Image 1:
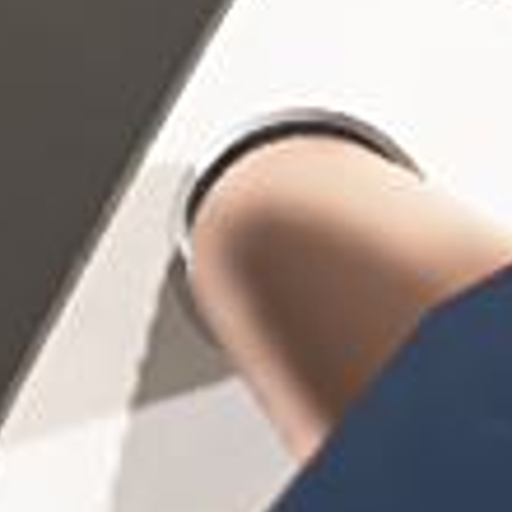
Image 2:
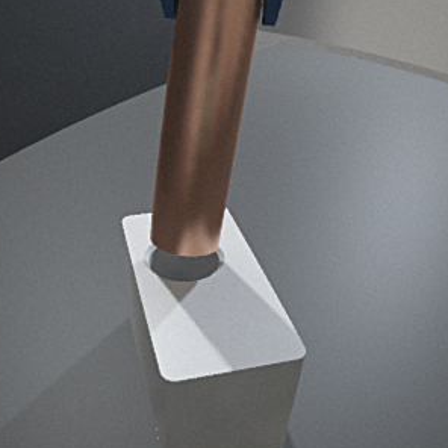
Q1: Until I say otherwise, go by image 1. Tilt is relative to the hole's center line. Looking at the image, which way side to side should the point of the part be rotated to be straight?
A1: Right
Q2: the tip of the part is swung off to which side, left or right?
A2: left
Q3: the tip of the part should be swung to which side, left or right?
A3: right
